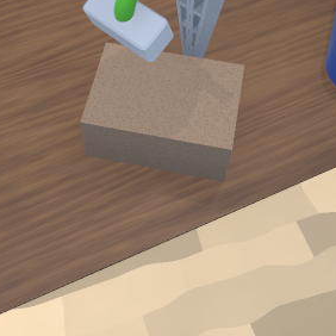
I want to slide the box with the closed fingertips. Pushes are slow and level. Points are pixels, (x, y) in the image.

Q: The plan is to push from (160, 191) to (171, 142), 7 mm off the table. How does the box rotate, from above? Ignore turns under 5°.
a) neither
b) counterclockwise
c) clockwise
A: b
